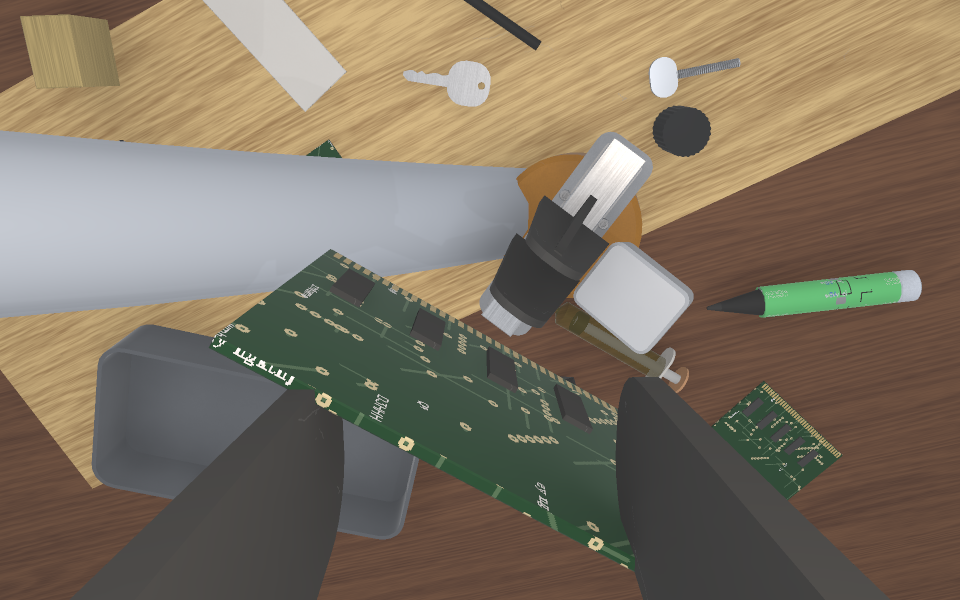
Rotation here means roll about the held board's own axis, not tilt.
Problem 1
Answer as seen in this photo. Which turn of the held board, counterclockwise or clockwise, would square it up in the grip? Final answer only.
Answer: counterclockwise
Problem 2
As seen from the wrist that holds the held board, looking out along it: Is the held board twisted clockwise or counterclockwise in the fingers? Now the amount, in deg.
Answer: clockwise, 30°
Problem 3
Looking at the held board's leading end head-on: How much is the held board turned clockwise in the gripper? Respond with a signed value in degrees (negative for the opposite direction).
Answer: -30
